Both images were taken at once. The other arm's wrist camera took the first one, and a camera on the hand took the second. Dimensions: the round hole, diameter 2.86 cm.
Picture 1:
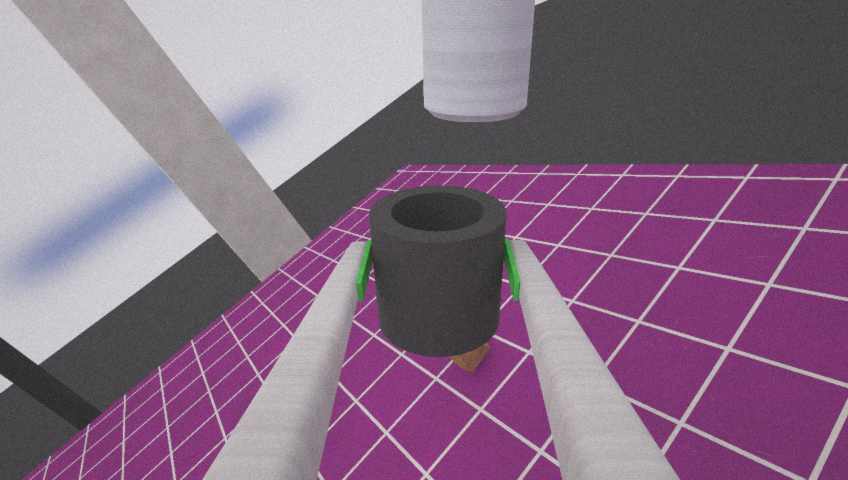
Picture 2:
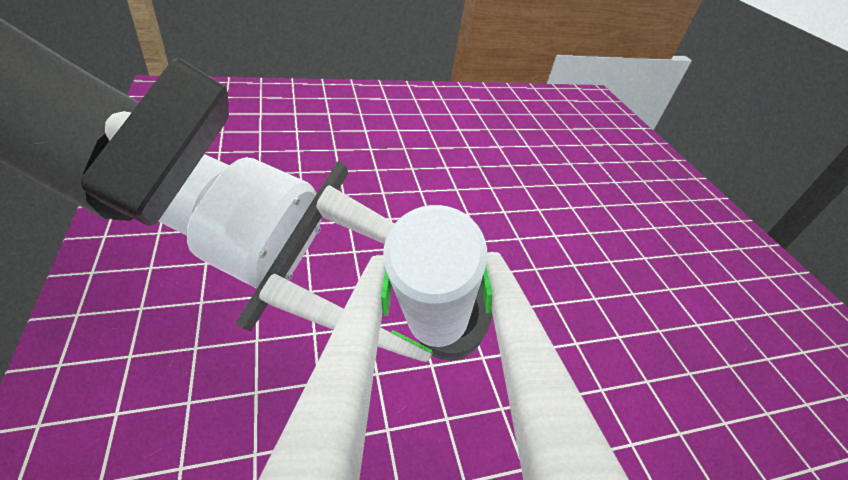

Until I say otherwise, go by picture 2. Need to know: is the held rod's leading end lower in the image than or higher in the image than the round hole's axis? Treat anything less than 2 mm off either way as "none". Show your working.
Tip at (437, 316), round hole at (451, 311)
Gap along the axis ≈ 30.0 mm
Pushed straight in, it lands at (438, 327)
Its miss has a component of 16.2 px down in the image
Scale that way ≈ 1.96 px/mm
Offset = 16.2 / 1.96 = 8.3 mm
=> Lower

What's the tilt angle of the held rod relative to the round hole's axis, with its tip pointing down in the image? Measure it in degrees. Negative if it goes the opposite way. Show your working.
Tip at (437, 316)
50 mm back along its center line: (436, 288)
If it were straight, that would be at (436, 288)
The difference has a component of 0.0 px down in the image
At about 2.86 px/mm, that's 0.0 / 2.86 = 0.0 mm
Its back end leans asin(0.0 / 50) = 0° that way
=> 0

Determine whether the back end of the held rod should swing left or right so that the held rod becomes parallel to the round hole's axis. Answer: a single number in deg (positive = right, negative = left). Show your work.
Tip at (437, 316)
50 mm back along its center line: (436, 288)
If it were straight, that would be at (436, 288)
The difference has a component of 0.0 px right
At about 2.94 px/mm, that's 0.0 / 2.94 = 0.0 mm
Its back end leans asin(0.0 / 50) = 0° that way
=> 0
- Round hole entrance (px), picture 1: (437, 210)
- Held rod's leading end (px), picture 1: (474, 111)
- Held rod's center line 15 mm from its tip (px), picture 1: (476, 52)
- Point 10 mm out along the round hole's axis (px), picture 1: (437, 179)
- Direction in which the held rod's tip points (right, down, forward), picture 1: [0.02, 0.88, 0.47]
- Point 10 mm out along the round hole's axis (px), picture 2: (451, 307)
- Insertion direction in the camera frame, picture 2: [0.04, 0.35, 0.94]
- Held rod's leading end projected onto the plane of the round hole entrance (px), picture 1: (471, 212)
